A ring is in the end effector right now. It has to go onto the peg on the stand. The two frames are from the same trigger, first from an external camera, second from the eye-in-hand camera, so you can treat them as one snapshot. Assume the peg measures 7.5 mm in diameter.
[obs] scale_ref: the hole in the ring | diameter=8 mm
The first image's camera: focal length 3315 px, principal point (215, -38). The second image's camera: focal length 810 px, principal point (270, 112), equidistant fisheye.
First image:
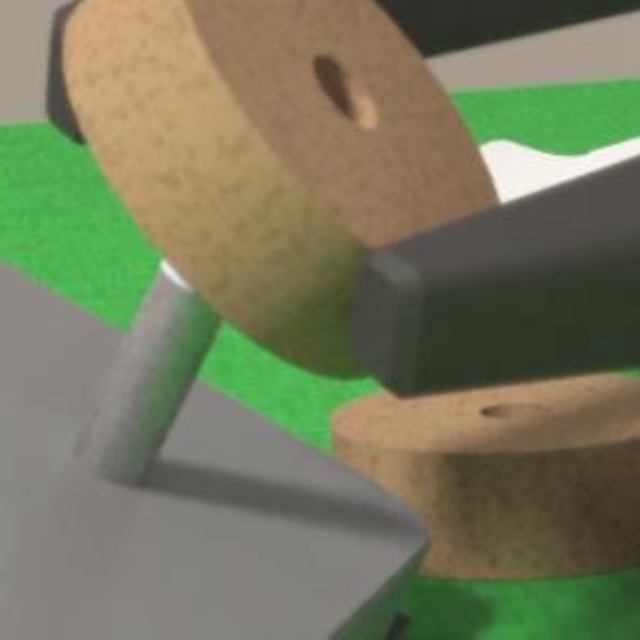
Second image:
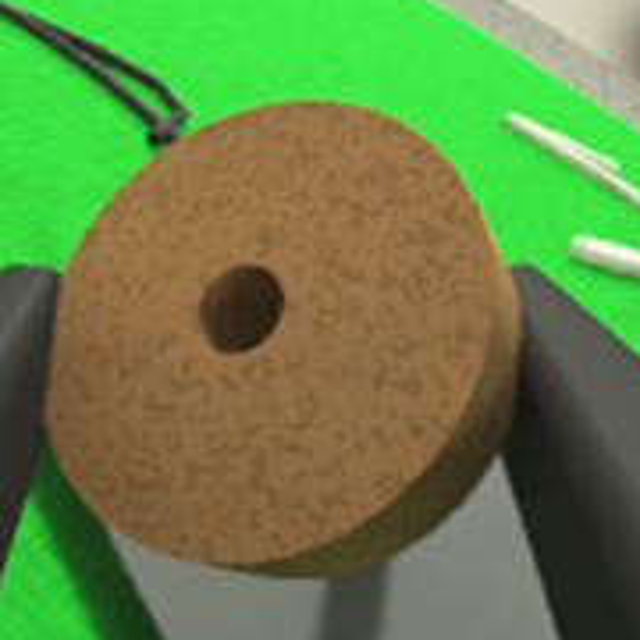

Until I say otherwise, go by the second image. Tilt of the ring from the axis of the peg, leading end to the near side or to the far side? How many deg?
11° to the far side
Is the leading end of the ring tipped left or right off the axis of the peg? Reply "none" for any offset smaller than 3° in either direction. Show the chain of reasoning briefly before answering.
Leading end at (306, 363)
10 mm back along its center line: (259, 325)
If it were straight, that would be at (304, 303)
The difference has a component of 43.3 px left
At about 11.84 px/mm, that's 43.3 / 11.84 = 3.7 mm
Its back end leans asin(3.7 / 10) = 22° that way, so its leading end points right
Final answer: right
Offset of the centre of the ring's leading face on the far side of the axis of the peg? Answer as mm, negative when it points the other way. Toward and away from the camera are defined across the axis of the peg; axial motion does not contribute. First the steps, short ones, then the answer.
The second image: leading end at (306, 363), peg at (372, 490)
The first image: leading end at (231, 185), peg at (198, 280)
Let g be the gap along the axis, d the offset away from the second image's camera, and s the offset to the right in the second image
s ≈ -7.0 mm
In the second image it looks 11.1 mm out along the axis: 0.37 g + 0.92 d + 0.1 s = 11.1
In the first image it looks 8.7 mm out along the axis: 0.95 g - 0.21 d + 0.23 s = 8.7
Solving: g = 12.6 mm, d = 7.8 mm
Final answer: 7.8
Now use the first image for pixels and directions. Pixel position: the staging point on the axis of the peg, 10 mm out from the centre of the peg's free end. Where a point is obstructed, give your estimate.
(245, 185)
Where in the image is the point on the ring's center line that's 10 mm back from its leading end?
(313, 117)
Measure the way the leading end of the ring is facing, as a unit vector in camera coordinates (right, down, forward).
[-0.70, 0.61, 0.37]
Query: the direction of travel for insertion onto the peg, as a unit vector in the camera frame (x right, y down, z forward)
[-0.42, 0.88, 0.23]
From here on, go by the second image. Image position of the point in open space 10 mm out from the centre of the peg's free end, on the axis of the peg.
(378, 451)
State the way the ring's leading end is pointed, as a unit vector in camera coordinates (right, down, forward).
[0.43, 0.56, 0.71]
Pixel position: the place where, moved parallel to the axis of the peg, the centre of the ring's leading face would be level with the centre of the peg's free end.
(308, 421)
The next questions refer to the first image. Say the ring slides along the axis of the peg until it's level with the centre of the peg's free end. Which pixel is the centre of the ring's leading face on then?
(171, 308)
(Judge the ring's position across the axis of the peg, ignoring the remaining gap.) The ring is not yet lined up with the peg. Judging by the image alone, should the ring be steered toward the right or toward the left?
Toward the right
